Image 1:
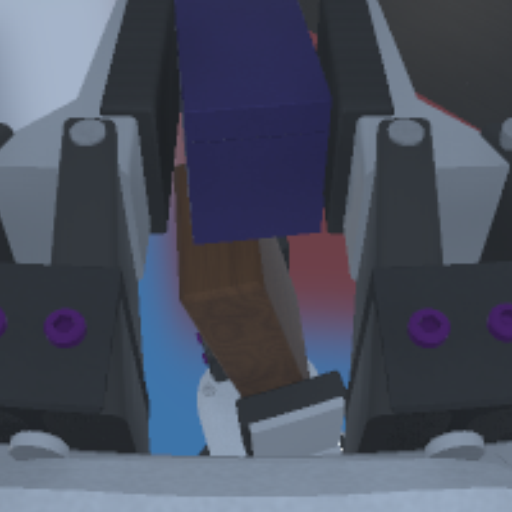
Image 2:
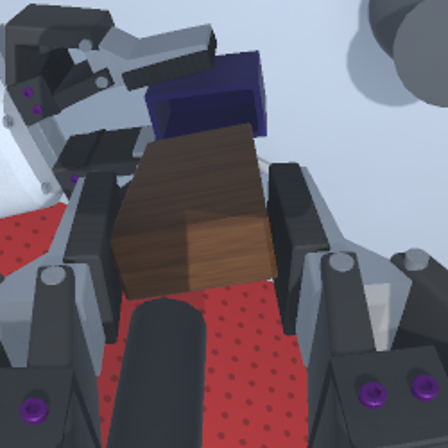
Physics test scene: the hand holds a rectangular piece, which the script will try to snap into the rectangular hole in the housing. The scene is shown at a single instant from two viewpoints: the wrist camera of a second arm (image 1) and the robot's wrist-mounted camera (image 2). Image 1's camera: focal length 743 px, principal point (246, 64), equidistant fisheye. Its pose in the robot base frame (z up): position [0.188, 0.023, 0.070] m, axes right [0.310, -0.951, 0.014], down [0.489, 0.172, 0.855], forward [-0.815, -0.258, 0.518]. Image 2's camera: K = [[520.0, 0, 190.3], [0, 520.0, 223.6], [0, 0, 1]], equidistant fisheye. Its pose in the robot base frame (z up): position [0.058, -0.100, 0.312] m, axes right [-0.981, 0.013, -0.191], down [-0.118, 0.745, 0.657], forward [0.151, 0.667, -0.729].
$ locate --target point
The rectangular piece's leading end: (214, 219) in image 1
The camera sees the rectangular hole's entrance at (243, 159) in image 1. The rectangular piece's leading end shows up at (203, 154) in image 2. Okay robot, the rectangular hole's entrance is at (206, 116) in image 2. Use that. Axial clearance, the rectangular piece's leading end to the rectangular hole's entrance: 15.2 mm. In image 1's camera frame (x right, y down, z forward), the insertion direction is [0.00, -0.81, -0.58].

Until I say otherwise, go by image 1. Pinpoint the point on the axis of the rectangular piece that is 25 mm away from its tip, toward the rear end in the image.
(241, 280)
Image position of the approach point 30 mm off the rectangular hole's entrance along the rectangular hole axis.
(243, 260)
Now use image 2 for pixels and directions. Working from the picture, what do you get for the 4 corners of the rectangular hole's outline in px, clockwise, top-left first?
(152, 101), (252, 88), (259, 131), (163, 142)
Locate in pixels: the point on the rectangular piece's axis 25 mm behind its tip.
(200, 183)
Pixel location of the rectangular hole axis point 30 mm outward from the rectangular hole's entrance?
(197, 164)
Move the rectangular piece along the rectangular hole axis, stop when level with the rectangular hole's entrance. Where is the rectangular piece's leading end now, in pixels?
(207, 131)
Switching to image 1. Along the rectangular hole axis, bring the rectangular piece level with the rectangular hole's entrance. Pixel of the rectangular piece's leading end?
(211, 164)
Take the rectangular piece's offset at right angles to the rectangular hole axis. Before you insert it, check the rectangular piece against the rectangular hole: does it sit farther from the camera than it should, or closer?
Closer
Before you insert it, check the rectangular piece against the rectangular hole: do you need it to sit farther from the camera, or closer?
Farther
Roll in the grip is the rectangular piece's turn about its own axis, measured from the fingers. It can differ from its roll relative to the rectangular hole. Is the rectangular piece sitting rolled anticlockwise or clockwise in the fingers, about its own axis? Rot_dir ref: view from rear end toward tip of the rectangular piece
anticlockwise
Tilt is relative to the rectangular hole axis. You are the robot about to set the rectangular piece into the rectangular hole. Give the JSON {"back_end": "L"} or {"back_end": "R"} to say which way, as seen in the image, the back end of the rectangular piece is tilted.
{"back_end": "R"}
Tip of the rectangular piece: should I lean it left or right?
Right.
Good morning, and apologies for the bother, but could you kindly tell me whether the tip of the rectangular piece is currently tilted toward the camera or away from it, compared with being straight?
Toward
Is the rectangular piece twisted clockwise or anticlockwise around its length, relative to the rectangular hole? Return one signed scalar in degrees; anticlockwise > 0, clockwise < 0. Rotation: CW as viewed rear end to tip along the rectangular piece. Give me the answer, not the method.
2
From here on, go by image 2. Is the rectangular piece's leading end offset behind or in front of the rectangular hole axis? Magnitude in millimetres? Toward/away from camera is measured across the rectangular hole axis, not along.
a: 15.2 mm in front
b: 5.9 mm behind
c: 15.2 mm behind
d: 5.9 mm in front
b
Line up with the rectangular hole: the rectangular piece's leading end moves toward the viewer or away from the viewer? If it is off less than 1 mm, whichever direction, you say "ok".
toward
